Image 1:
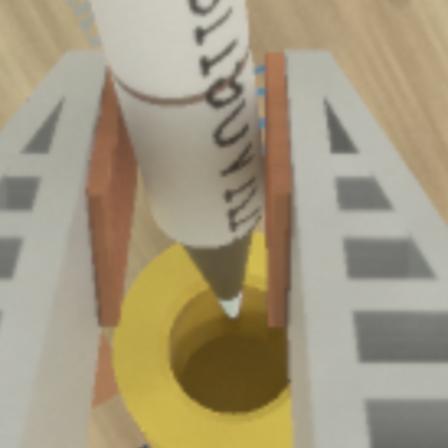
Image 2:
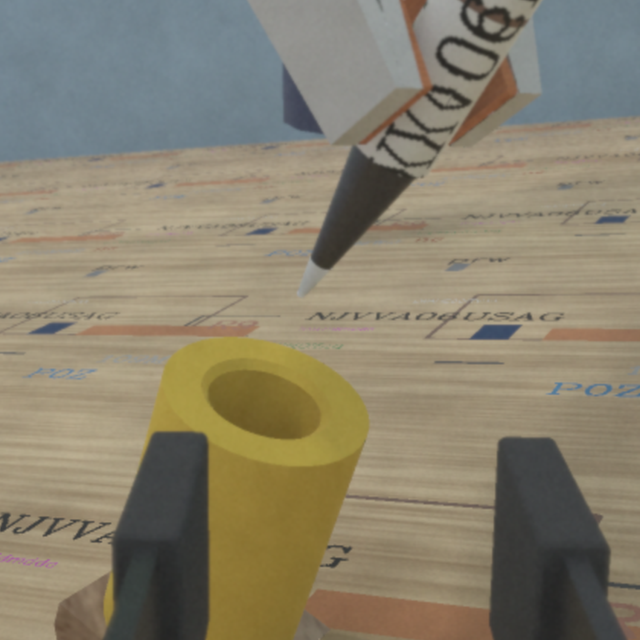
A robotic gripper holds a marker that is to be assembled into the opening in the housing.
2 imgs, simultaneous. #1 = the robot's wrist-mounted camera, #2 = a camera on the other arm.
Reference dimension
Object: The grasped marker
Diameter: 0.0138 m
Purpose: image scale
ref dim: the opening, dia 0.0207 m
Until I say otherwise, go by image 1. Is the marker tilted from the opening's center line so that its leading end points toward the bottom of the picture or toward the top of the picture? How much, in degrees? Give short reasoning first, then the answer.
Leading end at (232, 312)
50 mm back along its center line: (190, 103)
If it were straight, that would be at (231, 201)
The difference has a component of 103.0 px toward the top of the picture
At about 9.34 px/mm, that's 103.0 / 9.34 = 11.0 mm
Its back end leans asin(11.0 / 50) = 13° that way, so its leading end points toward the bottom of the picture
So: down, 13°
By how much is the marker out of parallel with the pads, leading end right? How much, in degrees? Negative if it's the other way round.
5
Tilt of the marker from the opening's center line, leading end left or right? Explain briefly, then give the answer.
Leading end at (232, 312)
50 mm back along its center line: (190, 103)
If it were straight, that would be at (231, 201)
The difference has a component of 42.4 px left
At about 9.95 px/mm, that's 42.4 / 9.95 = 4.3 mm
Its back end leans asin(4.3 / 50) = 5° that way, so its leading end points right
So: right
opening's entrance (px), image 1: (233, 345)
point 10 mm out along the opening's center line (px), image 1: (233, 332)
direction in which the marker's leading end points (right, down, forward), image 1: [0.08, 0.54, 0.84]
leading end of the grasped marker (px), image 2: (300, 295)
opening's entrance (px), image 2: (266, 397)
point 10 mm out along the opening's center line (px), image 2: (281, 350)
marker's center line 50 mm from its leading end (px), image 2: (451, 52)
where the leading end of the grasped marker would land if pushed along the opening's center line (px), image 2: (268, 398)
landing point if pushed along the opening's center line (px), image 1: (233, 342)
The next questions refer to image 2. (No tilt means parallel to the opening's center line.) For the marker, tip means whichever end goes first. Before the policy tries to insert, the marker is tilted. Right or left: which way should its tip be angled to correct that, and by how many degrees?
Right, 12 degrees
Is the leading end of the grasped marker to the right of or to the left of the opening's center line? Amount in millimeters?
right, 0.3 mm
